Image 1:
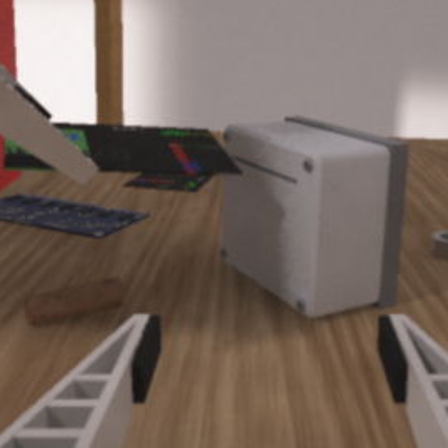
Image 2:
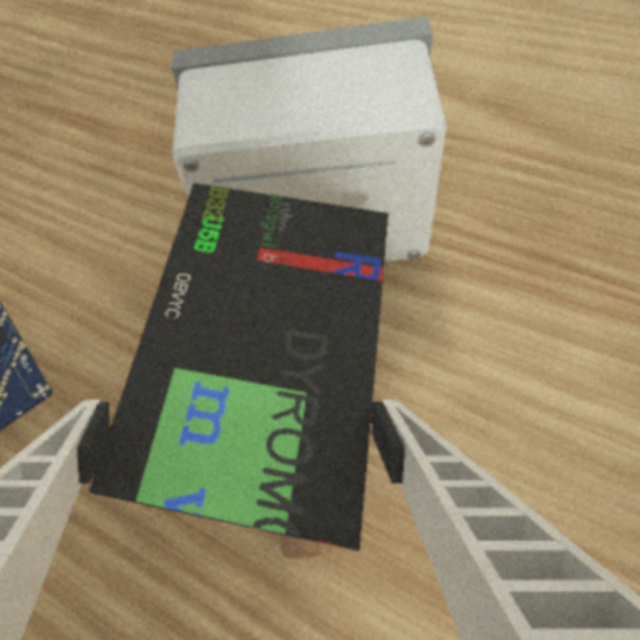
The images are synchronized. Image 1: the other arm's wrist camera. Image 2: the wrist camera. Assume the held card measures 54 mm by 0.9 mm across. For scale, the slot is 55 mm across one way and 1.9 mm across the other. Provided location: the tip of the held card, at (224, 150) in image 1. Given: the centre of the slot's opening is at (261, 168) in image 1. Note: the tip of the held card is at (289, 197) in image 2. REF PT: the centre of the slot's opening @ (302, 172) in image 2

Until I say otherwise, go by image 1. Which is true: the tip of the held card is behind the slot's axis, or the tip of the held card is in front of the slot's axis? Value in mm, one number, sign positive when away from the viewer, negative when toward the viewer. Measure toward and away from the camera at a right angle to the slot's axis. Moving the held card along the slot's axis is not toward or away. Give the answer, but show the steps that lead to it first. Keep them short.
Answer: Image 1: leading end at (224, 150), slot at (261, 168)
Image 2: leading end at (289, 197), slot at (302, 172)
Let g be the gap along the axis, d the offset away from image 1's camera, and s the offset downward in image 1
s ≈ -9.2 mm
In image 1 it looks 15.0 mm out along the axis: 0.86 g + 0.5 d + 0.01 s = 15.0
In image 2 it looks -3.9 mm across the axis (right is positive): -0.96 d + 0.27 s = -3.9
Solving: g = 16.7 mm, d = 1.5 mm
=> 1.5
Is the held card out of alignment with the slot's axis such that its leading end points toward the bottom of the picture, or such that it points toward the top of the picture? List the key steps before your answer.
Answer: Leading end at (224, 150)
50 mm back along its center line: (102, 145)
If it were straight, that would be at (108, 158)
The difference has a component of 13.9 px toward the top of the picture
At about 2.59 px/mm, that's 13.9 / 2.59 = 5.4 mm
Its rear end leans asin(5.4 / 50) = 6° that way, so its leading end points toward the bottom of the picture
=> down
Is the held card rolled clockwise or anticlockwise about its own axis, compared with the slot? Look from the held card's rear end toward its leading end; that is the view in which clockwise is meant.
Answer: clockwise
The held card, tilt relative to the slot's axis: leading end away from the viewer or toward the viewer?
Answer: toward
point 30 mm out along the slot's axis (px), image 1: (198, 174)
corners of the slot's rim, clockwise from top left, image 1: (232, 154), (296, 180), (296, 184), (232, 158)
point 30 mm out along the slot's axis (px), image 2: (307, 254)
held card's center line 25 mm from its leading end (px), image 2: (273, 270)
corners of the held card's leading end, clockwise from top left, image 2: (198, 182), (383, 211), (383, 213), (198, 185)
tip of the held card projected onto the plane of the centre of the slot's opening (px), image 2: (287, 153)
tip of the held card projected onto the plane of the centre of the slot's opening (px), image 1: (258, 147)
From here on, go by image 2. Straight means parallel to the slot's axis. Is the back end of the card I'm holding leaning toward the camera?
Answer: Yes.
